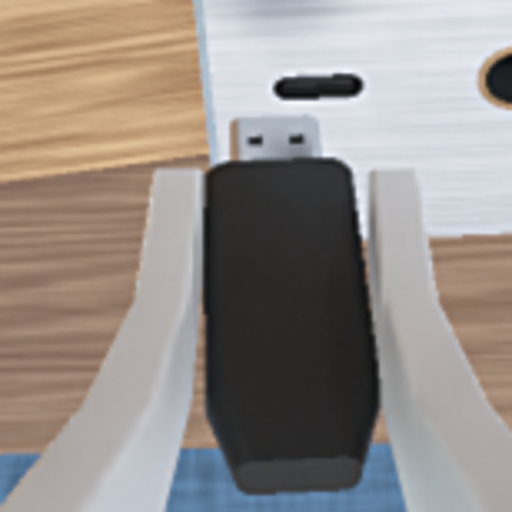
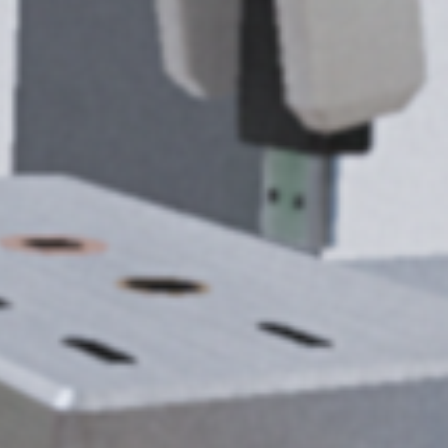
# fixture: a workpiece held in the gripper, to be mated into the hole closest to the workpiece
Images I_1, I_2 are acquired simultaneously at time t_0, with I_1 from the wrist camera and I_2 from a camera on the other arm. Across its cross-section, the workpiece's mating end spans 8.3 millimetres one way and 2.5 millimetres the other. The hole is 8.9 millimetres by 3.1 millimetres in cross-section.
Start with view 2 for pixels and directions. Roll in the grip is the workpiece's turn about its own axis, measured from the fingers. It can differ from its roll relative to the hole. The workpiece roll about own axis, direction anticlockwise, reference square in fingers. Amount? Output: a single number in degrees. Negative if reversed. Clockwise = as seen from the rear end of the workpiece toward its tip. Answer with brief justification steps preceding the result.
Across its tip, its midline runs from (284, 243) to (312, 242)
Square in the fingers, that would run from (284, 243) to (312, 242)
So it's rolled about 0°
Answer: 0
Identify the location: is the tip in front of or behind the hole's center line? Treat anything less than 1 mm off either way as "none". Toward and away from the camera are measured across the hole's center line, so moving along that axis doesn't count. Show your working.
View 2: tip at (298, 243), hole at (293, 335)
View 1: tip at (273, 124), hole at (318, 87)
Let g be the gap along the axis, d the offset away from view 2's camera, and s the offset to the right in view 2
s ≈ -0.1 mm
In view 2 it looks 6.9 mm out along the axis: 0.98 g + 0.21 d = 6.9
In view 1 it looks -4.2 mm across the axis (right is positive): 0.82 d - 0.58 s = -4.2
Solving: g = 8.2 mm, d = -5.2 mm
Answer: In front
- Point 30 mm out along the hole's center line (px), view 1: (330, 346)
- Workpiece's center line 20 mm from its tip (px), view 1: (286, 302)
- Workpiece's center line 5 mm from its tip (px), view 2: (301, 175)
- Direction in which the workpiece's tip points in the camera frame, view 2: [-0.03, 0.98, 0.21]
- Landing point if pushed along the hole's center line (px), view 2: (290, 350)
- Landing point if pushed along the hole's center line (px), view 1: (273, 64)
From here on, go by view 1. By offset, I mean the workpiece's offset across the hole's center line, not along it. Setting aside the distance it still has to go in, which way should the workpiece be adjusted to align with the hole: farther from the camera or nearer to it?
Farther
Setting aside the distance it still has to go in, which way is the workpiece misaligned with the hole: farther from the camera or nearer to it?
Nearer
